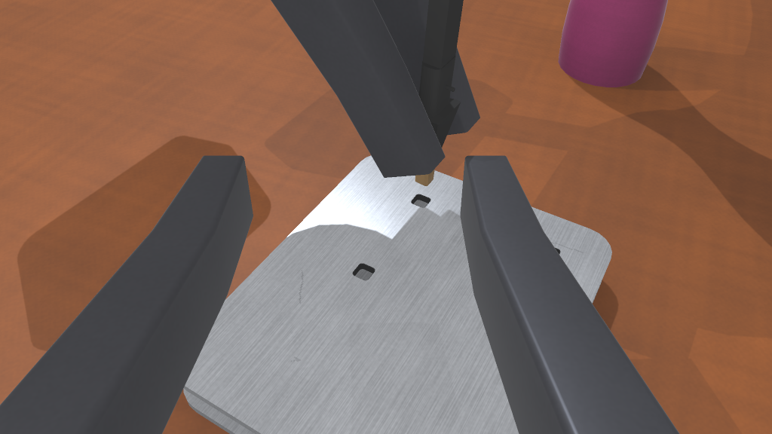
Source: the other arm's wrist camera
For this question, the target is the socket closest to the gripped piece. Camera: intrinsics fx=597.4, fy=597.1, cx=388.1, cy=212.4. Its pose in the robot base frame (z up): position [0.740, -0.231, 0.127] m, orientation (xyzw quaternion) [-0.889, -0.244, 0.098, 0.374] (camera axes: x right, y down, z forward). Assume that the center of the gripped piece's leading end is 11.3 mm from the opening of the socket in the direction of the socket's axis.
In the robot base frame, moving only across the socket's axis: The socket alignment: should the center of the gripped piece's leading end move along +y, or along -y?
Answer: +y
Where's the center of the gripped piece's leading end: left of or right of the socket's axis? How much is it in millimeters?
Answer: 0.5 mm right
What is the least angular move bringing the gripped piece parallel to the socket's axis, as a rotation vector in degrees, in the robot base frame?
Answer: [0, -3, 0]
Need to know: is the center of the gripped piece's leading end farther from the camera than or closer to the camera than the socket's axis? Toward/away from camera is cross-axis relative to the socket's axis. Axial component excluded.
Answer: Closer
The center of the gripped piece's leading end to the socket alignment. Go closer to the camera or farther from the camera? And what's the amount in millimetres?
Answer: 4.1 mm farther
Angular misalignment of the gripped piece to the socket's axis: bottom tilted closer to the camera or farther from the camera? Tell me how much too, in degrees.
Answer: 1 degree farther
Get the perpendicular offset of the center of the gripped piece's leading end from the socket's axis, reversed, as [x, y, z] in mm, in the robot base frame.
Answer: [-2.2, 3.5, 0.0]
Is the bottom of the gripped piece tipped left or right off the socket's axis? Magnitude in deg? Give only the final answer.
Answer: 2 degrees left
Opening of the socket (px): [421, 200]
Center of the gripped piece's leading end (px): [424, 180]
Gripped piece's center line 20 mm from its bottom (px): [431, 118]
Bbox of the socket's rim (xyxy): [410, 193, 431, 208]
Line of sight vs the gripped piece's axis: 48 degrees
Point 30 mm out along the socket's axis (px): [426, 111]
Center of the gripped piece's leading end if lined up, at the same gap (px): [422, 170]
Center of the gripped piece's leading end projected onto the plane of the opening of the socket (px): [422, 211]
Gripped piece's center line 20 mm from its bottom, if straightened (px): [428, 117]
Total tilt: 3 degrees
